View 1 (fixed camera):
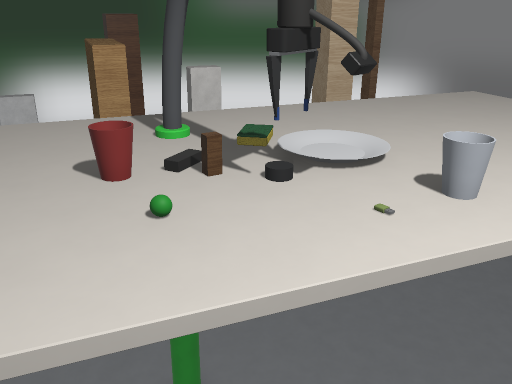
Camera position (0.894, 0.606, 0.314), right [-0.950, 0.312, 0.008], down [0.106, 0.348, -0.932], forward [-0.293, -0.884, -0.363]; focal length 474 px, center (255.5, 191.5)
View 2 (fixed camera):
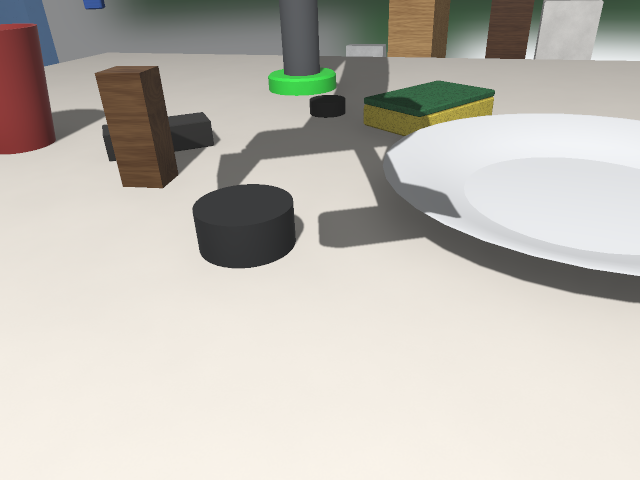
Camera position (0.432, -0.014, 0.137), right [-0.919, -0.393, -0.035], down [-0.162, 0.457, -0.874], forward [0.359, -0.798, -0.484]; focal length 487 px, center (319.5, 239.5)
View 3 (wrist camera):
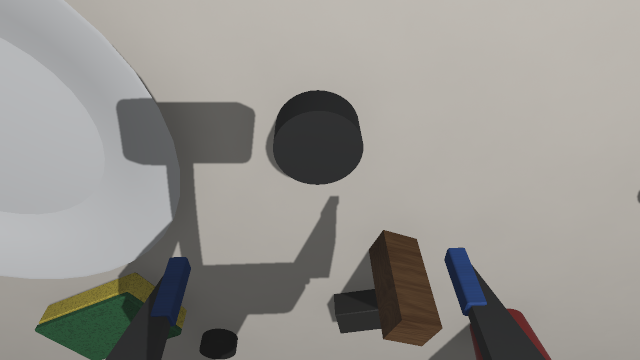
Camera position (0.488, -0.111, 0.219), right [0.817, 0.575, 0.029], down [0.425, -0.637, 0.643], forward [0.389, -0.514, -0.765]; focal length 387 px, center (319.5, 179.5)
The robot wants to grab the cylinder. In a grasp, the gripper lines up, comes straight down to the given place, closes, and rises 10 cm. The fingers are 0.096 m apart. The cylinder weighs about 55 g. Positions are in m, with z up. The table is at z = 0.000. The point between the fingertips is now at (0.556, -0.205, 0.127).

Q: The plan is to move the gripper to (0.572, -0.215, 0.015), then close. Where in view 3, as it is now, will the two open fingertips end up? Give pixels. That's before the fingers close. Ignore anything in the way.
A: (248, 135) and (401, 131)

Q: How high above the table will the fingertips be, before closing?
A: 0.015 m

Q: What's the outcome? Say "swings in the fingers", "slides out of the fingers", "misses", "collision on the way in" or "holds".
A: holds

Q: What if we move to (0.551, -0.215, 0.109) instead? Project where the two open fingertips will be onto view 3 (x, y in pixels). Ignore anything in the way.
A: (178, 235) and (407, 228)

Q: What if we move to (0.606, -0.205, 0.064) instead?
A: (302, 201) and (476, 196)

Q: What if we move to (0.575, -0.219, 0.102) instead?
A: (229, 249) and (436, 242)

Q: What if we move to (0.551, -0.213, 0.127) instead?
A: (168, 269) and (420, 261)
